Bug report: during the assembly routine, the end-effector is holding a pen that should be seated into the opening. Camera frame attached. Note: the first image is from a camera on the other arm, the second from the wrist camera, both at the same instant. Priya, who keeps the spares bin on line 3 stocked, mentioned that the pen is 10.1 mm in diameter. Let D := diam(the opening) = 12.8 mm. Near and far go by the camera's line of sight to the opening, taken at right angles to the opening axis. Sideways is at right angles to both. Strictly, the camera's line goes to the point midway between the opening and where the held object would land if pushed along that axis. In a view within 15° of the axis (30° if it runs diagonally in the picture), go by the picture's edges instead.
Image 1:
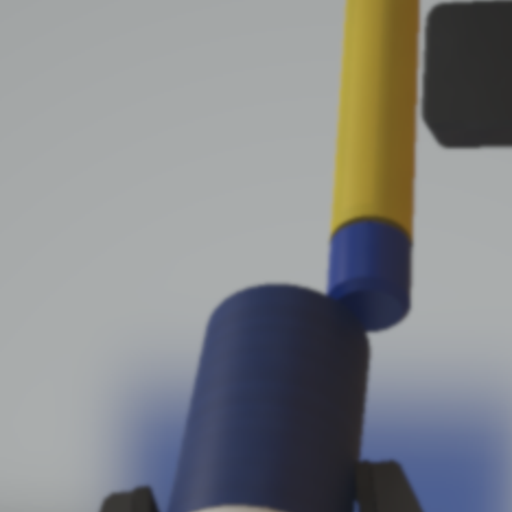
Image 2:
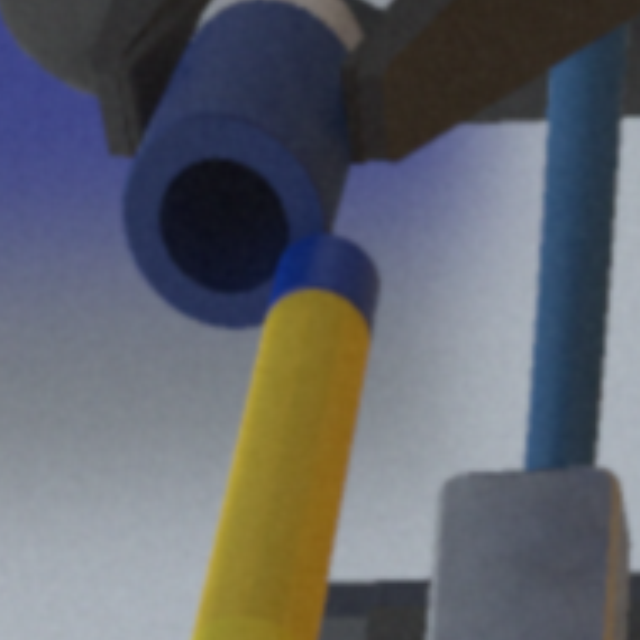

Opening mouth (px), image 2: (224, 227)
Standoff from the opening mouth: 0.8 mm

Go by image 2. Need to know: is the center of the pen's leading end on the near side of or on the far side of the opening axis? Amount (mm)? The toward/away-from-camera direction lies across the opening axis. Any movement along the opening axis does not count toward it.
Far side, 0.1 mm
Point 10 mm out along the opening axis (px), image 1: (297, 287)
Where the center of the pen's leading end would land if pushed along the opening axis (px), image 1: (367, 316)
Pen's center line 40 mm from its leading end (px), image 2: (271, 560)
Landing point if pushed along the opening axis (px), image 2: (331, 273)
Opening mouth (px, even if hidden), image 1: (288, 345)
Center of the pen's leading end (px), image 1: (368, 311)

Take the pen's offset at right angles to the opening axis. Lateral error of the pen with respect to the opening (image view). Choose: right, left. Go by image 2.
Right

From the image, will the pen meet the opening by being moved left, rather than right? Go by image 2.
Yes

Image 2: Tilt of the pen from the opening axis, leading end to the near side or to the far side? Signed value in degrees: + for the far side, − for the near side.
-9
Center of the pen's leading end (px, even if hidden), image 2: (330, 276)

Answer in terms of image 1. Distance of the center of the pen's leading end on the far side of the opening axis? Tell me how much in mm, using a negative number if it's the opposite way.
-6.5
